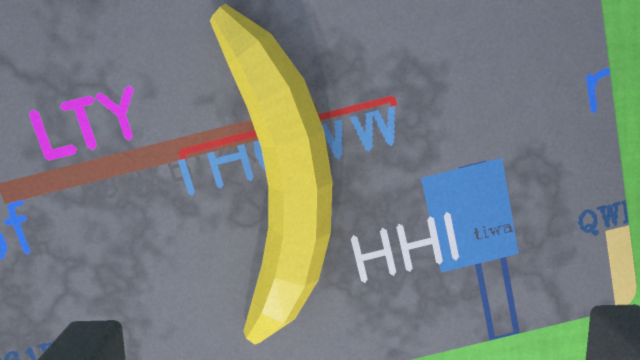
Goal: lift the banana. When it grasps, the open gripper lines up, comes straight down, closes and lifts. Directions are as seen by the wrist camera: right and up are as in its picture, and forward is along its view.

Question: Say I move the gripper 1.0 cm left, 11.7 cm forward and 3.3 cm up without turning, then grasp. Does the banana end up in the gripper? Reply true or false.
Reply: true

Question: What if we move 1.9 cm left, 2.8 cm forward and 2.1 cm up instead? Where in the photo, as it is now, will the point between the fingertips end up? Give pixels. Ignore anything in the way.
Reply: [275, 225]

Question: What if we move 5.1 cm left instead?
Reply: [99, 348]

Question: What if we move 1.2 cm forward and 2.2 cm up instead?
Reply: [355, 228]
